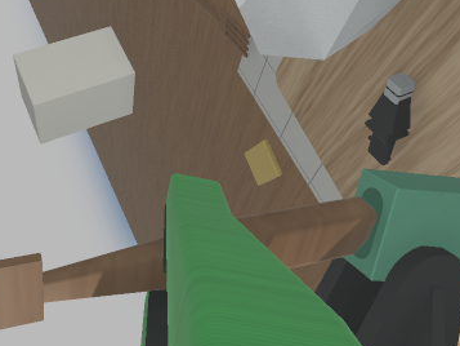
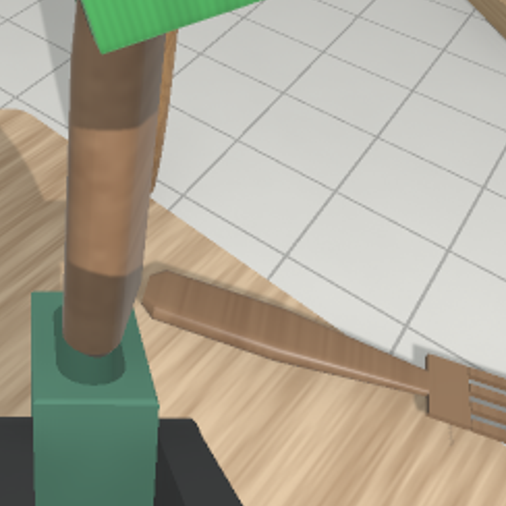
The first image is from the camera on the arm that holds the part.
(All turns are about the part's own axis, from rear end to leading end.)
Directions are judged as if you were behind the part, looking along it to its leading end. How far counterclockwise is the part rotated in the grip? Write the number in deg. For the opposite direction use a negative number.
-20
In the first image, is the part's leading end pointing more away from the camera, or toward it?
away
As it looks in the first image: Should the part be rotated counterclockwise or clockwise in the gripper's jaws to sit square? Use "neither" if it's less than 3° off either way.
counterclockwise
